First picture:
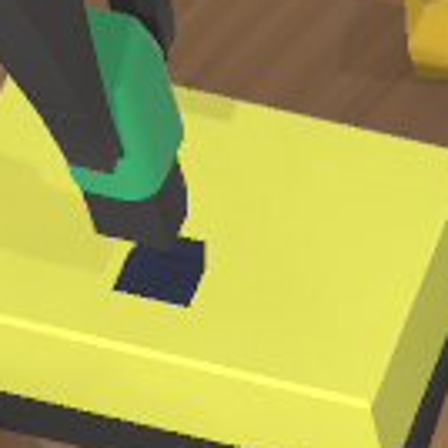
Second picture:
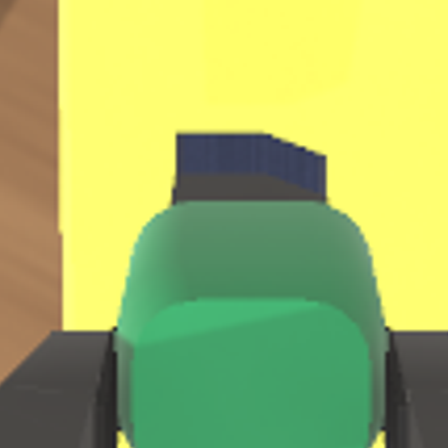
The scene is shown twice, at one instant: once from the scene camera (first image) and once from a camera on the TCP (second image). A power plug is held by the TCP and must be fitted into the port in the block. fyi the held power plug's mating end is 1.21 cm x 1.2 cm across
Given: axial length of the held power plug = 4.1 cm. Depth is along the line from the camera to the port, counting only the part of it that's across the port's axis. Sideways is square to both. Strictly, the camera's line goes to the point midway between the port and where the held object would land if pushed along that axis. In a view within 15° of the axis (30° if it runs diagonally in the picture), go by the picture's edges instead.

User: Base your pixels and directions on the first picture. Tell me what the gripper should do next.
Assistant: It's lined up and straight, so guide it straight in.
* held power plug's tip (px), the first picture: [147, 212]
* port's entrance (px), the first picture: [164, 266]
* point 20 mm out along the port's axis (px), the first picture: [140, 193]
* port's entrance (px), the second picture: [251, 206]
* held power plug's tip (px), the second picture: [251, 248]
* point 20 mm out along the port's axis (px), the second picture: [251, 260]
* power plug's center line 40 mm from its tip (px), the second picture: [251, 392]
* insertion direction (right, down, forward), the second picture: [0.00, -0.21, 0.98]
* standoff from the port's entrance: 0.015 m
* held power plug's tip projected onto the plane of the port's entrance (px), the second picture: [251, 209]
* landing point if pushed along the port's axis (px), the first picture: [165, 267]
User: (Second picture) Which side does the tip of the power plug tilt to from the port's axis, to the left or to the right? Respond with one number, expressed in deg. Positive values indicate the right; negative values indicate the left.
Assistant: 0
